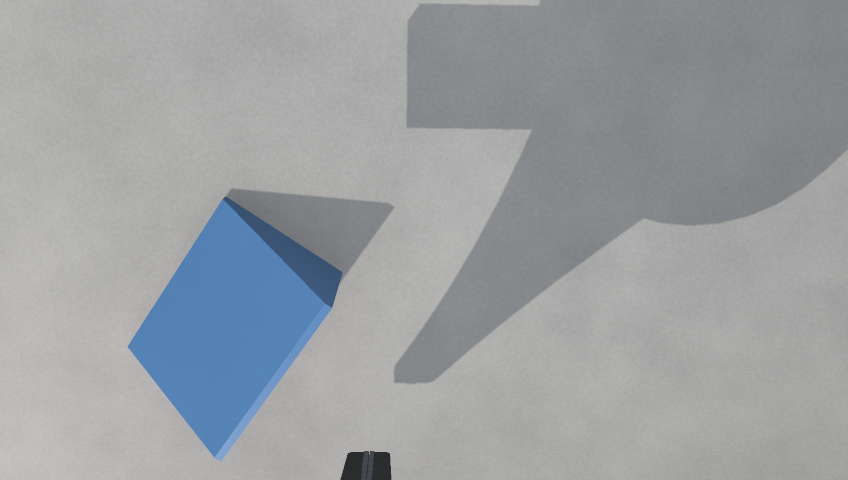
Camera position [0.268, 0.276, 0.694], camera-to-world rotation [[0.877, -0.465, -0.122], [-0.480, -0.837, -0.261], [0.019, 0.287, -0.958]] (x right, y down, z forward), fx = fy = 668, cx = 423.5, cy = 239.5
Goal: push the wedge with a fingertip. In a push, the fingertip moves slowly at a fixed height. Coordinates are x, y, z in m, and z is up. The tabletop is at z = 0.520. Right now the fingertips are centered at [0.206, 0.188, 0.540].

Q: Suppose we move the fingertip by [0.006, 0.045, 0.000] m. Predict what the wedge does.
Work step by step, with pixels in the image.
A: The push goes from [369, 457] to [300, 310].
In the image, it goes mostly up.
The center of mass is at [243, 330]. Projected to the push's height, it's at [233, 347].
The push's line passes right of the center of mass.
Pushing up, right of the center of mass, turns it counterclockwise.
Answer: It slides, and turns counterclockwise by about 20° (seen from above).
